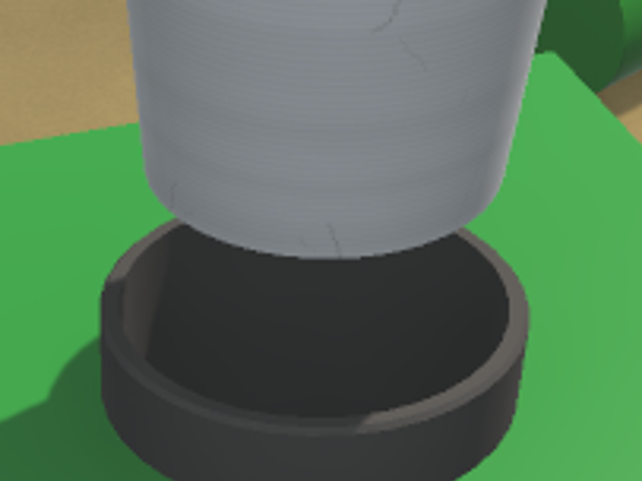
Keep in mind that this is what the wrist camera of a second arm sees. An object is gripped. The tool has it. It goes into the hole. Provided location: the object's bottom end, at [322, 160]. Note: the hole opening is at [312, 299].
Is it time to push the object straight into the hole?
Yes. It's lined up and straight, so guide it straight in.

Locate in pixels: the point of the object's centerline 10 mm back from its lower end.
[332, 14]

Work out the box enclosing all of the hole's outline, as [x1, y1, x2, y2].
[120, 197, 509, 417]

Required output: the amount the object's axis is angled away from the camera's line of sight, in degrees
60.6 deg

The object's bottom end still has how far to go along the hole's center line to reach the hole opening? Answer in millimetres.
11 mm

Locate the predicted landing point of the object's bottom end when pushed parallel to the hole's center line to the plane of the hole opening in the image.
[313, 299]

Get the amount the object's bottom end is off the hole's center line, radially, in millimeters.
0 mm
